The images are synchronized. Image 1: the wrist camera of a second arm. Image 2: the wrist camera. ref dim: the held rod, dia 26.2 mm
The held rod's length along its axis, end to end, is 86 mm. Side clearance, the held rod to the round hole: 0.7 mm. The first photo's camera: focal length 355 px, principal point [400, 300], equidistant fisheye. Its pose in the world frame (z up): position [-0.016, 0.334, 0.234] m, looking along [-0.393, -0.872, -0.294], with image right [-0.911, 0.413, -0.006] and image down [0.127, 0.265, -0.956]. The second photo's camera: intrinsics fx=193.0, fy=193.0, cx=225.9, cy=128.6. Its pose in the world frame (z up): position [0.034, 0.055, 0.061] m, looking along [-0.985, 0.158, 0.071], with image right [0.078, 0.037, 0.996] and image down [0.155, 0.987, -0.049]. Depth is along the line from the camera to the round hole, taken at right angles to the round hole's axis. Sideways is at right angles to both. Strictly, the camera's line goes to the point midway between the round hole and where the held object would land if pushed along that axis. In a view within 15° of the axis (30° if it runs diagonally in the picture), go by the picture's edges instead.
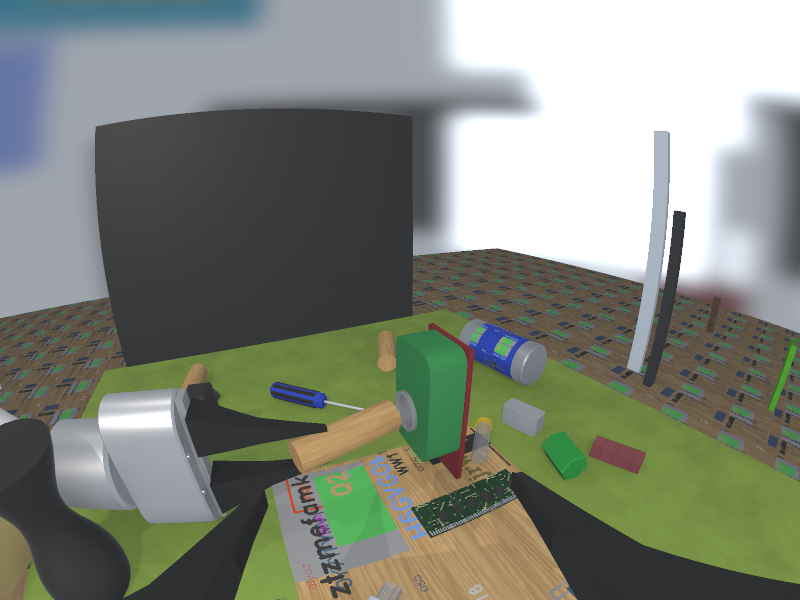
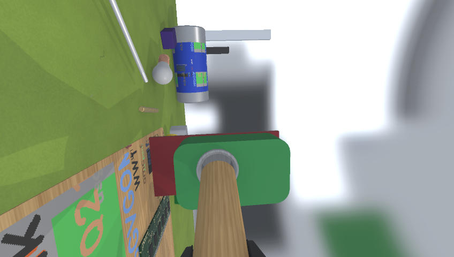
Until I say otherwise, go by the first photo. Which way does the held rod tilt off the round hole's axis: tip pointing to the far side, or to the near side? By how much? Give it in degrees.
far side, 11°
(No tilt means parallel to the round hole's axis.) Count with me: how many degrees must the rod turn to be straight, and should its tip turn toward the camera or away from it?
11 degrees, toward the camera.
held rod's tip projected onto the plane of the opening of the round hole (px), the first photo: [403, 411]
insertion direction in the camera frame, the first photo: [0.91, -0.13, 0.39]
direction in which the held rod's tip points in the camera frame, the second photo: [-0.06, -0.40, 0.92]
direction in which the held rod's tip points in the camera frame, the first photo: [0.78, -0.21, 0.59]
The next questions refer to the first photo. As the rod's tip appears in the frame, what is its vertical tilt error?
Tip tilted up
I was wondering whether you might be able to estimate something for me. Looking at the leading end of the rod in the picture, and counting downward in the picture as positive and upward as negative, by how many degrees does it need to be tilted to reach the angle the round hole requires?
+10°
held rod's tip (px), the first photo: [391, 414]
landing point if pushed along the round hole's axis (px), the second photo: [217, 170]
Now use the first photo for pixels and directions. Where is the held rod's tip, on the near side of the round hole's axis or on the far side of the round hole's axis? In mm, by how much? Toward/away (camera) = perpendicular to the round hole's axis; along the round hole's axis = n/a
far side, 0.3 mm
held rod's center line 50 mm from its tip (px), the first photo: [338, 438]
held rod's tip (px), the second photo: [218, 175]
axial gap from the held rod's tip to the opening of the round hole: 10.9 mm
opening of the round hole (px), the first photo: [403, 411]
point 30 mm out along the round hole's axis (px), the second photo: [219, 187]
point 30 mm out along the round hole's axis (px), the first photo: [369, 420]
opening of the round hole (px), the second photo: [217, 170]
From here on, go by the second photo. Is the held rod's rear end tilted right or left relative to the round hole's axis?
left
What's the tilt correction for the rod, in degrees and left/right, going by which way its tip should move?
2° left
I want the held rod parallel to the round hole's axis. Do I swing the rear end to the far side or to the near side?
near side
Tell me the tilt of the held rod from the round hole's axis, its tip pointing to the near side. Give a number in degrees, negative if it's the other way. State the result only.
14
